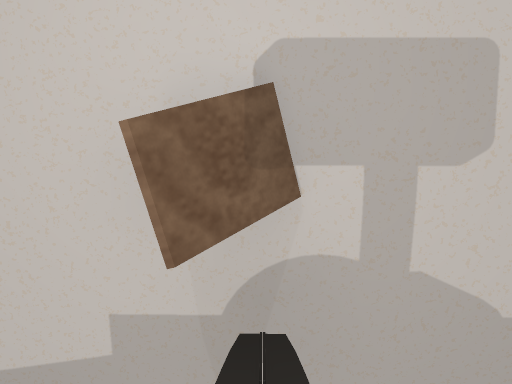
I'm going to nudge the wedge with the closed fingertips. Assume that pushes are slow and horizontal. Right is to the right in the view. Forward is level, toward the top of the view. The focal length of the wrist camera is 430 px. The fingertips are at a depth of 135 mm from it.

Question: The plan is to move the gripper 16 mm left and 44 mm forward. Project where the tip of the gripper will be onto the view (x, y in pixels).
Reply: (206, 210)

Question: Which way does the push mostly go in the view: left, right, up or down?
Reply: up

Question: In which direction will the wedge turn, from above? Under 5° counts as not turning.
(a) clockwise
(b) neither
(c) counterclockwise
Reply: a

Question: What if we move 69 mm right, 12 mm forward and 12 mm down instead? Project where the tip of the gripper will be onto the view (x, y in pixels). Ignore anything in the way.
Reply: (471, 292)

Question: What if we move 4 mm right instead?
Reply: (274, 343)

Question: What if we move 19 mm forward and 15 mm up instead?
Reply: (262, 311)
